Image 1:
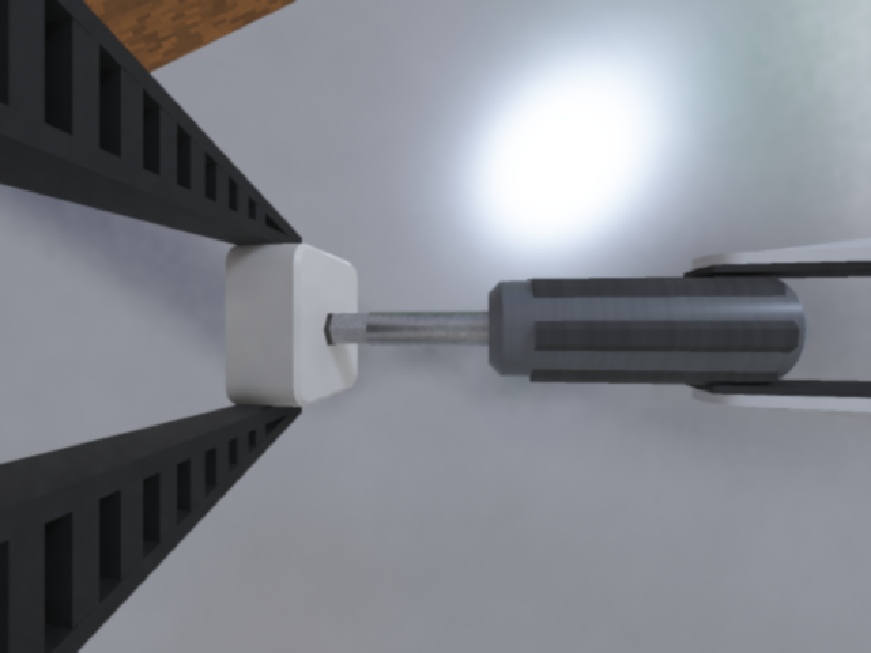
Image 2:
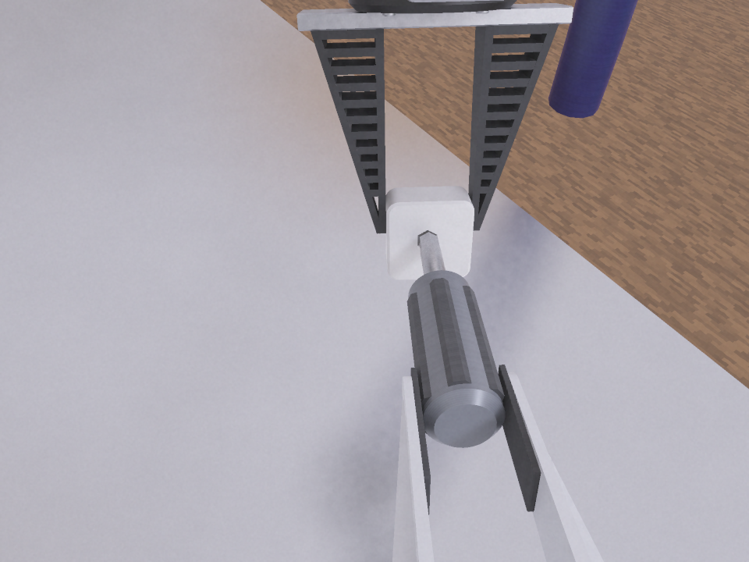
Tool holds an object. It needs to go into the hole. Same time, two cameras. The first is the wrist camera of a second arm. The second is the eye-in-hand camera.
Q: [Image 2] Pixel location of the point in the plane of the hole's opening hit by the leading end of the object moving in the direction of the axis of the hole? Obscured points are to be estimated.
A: (428, 239)
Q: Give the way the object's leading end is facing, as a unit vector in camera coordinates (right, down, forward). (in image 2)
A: [-0.02, -0.55, 0.83]
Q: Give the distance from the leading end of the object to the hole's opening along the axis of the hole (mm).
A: 1 mm
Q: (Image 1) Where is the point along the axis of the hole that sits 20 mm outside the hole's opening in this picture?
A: (406, 329)
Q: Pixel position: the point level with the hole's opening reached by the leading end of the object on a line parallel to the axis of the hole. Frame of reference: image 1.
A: (331, 328)
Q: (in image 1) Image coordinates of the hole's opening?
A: (331, 329)
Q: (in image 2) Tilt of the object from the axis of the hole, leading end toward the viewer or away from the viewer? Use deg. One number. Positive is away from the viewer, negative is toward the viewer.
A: -2
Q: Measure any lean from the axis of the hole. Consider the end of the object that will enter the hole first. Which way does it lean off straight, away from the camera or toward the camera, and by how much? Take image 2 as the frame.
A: Toward the camera, 2°
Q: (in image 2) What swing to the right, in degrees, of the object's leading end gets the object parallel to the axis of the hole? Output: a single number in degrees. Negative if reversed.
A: -1
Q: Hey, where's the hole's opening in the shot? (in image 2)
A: (427, 240)
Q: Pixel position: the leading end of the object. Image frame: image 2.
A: (428, 240)
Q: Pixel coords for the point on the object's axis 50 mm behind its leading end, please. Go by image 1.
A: (528, 328)
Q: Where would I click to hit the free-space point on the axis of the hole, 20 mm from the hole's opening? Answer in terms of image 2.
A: (432, 262)
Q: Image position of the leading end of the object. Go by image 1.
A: (333, 328)
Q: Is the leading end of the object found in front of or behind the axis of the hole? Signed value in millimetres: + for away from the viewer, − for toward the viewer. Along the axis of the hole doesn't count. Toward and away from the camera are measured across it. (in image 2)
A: 0
